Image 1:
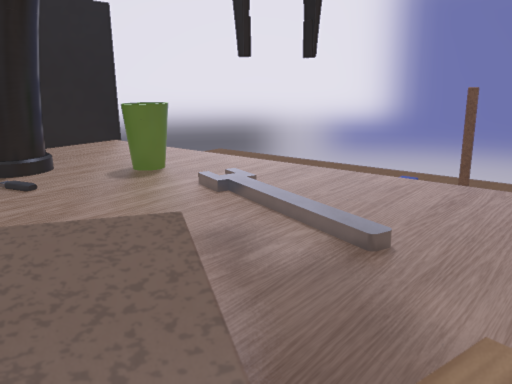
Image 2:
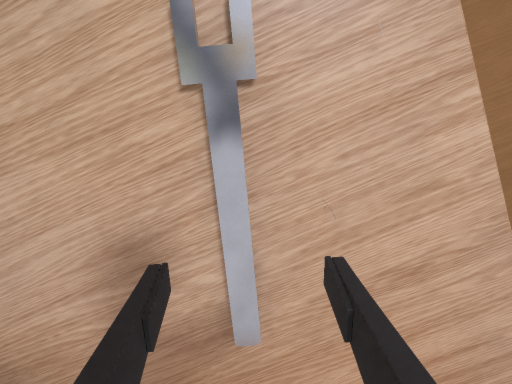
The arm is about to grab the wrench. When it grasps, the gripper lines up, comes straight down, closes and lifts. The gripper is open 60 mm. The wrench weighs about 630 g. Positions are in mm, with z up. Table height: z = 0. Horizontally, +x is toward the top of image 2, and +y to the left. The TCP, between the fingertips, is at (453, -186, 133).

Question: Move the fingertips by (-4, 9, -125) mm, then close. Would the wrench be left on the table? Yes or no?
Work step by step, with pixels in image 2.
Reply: Open fingertips: (188, 183) and (274, 180)
Their height above the table: 8 mm
Way in: clear.
The fingers overlap it by 5 mm from their tips.
Width at the pads: 22 mm
Once gripped, the pads press on it head-on.
Weight: about 630 g
Center of mass: (230, 180), 0 mm horizontally from the middle of where it's gripped
The pads can hold that.
Answer: No

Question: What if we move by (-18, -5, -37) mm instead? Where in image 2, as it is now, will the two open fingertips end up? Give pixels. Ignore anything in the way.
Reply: (196, 266) and (316, 262)

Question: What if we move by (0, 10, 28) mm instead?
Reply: (124, 325) and (312, 317)

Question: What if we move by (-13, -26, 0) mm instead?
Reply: (238, 303) and (386, 297)

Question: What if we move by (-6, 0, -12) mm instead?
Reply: (175, 273) and (317, 267)

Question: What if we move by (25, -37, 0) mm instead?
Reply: (266, 215) and (427, 209)

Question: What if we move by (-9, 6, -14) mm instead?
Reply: (162, 276) and (301, 271)

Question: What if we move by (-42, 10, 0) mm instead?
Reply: (154, 362) and (295, 355)
